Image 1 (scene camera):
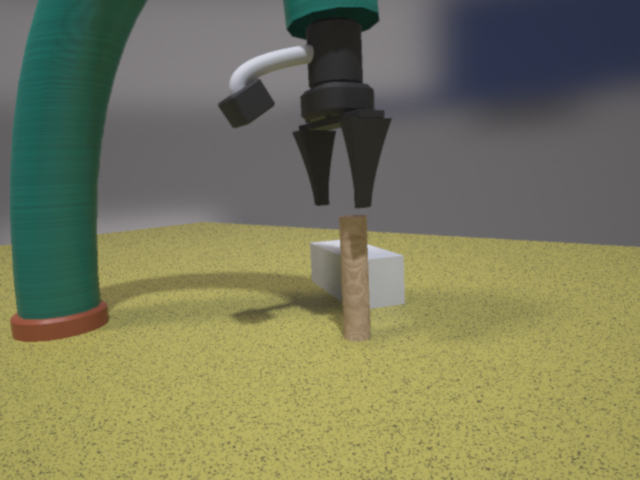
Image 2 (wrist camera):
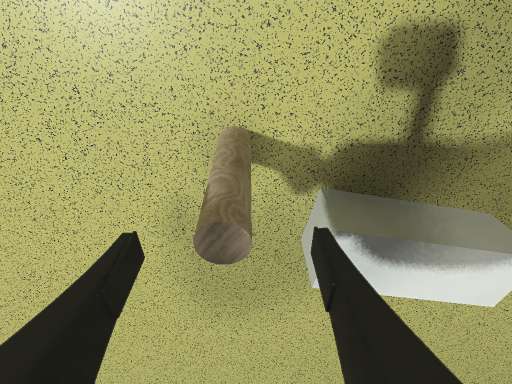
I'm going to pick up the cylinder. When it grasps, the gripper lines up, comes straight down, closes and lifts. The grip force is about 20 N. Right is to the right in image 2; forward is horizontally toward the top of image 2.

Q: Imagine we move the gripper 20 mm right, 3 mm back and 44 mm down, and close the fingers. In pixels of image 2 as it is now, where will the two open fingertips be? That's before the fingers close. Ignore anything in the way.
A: (211, 186) and (333, 183)

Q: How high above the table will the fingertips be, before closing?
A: 74 mm

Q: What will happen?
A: A finger hits the cylinder on the way in.

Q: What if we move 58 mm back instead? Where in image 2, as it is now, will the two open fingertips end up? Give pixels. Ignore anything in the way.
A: (169, 332) and (298, 328)

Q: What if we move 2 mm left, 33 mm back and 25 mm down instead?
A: (169, 257) and (291, 254)

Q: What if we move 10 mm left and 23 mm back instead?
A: (130, 285) and (282, 281)

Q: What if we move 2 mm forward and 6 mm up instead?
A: (133, 251) and (316, 246)
